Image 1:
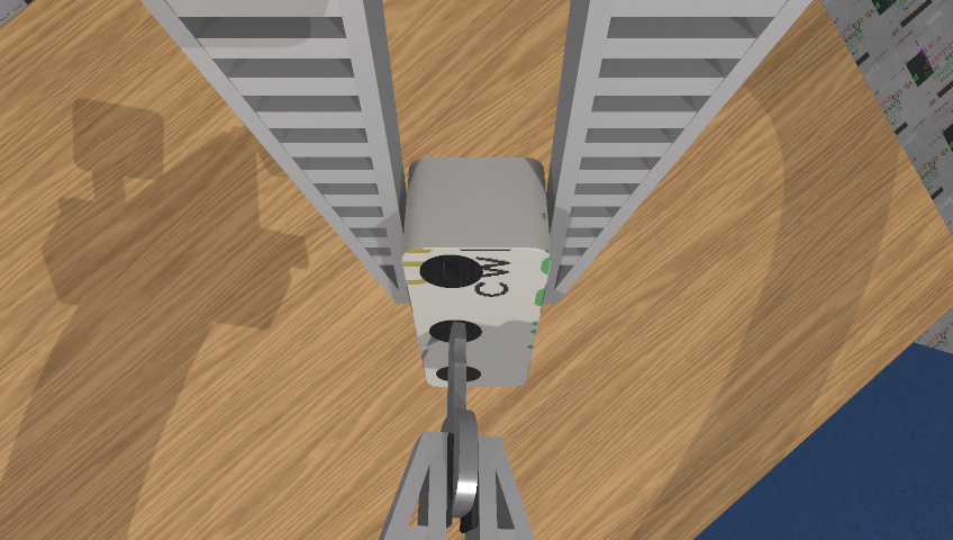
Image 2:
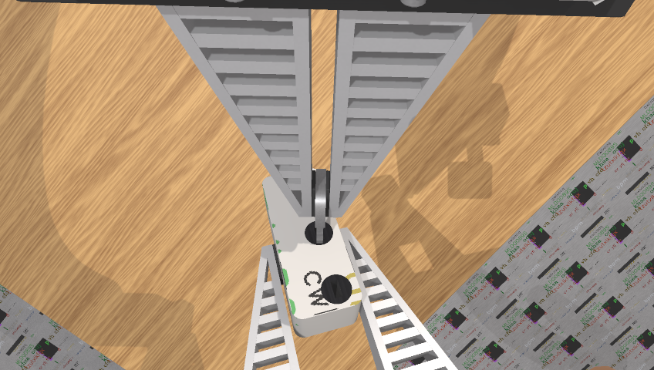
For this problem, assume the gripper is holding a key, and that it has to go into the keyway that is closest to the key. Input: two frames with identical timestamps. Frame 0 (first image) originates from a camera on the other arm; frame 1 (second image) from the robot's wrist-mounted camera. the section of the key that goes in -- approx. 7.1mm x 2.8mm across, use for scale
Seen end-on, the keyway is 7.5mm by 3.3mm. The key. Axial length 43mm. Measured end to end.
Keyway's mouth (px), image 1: x=455, y=331
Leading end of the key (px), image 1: x=458, y=324
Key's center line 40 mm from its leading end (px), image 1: x=455, y=501
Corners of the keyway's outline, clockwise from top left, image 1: x=448, y=325, x=461, y=325, x=462, y=338, x=449, y=338
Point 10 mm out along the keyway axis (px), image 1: x=454, y=370
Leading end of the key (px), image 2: x=319, y=241
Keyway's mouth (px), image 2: x=318, y=232
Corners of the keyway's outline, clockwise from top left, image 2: x=313, y=226, x=320, y=225, x=324, y=238, x=317, y=240
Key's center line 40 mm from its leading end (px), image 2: x=320, y=186
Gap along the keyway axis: 0.1 mm
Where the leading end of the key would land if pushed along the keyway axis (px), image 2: x=319, y=241
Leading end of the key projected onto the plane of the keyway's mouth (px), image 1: x=458, y=323

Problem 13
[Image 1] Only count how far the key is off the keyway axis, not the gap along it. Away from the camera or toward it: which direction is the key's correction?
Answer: Away from the camera.

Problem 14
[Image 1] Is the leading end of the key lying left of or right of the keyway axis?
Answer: Right

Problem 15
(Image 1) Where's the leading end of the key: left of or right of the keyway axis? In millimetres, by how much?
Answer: Right, 0.7 mm

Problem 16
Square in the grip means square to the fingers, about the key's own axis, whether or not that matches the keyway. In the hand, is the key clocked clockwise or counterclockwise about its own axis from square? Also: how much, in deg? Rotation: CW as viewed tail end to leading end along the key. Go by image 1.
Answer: 0°

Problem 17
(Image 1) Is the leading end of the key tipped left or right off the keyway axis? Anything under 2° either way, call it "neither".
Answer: neither

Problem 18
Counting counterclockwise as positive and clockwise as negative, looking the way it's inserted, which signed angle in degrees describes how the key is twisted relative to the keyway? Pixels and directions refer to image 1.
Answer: -16°

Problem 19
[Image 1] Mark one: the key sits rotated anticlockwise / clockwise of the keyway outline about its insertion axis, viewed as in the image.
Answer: clockwise

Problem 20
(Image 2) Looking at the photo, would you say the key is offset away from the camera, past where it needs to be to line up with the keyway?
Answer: No

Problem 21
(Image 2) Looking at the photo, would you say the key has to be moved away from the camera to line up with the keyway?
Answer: Yes
